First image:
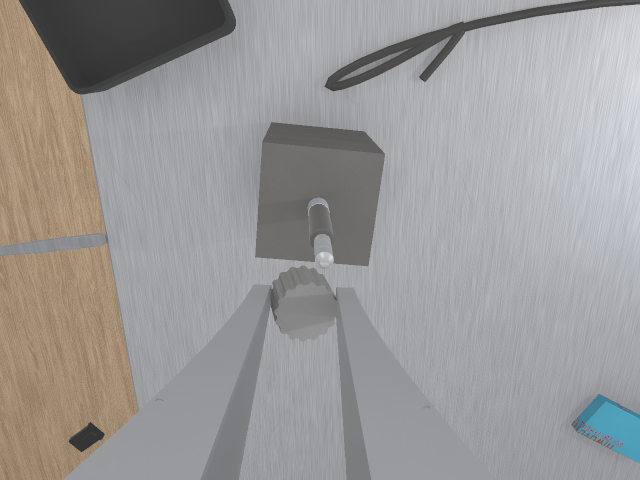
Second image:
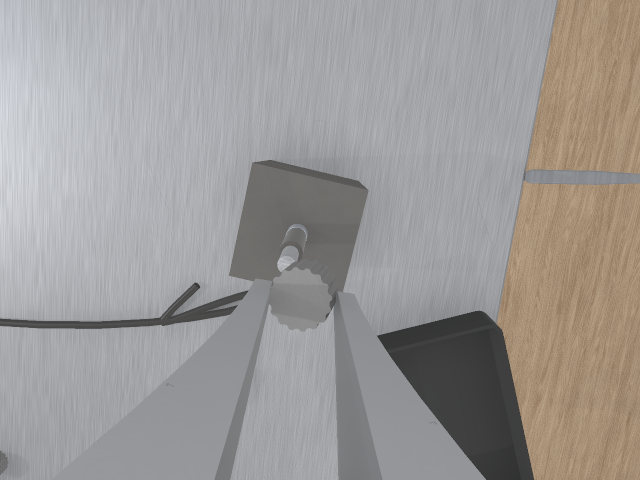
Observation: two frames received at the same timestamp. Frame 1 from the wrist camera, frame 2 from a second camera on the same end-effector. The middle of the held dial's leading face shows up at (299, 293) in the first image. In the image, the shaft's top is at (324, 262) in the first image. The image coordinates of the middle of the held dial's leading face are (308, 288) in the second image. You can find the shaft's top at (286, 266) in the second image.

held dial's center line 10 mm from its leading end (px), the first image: (304, 307)
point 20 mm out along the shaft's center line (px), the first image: (327, 284)
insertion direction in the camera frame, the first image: [-0.04, -0.35, 0.94]
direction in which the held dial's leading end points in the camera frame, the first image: [-0.22, -0.34, 0.92]
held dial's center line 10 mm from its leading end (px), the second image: (301, 296)
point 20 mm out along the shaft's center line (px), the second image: (281, 279)
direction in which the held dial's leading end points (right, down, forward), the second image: [0.19, -0.16, 0.97]
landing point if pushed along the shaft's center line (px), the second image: (311, 269)
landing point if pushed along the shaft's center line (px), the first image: (299, 262)
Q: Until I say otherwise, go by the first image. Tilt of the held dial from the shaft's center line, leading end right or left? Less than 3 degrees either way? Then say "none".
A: left
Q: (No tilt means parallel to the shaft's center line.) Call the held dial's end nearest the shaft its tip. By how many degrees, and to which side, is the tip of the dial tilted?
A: 10° to the left
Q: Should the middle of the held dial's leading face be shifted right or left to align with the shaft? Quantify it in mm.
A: 9.8 mm right
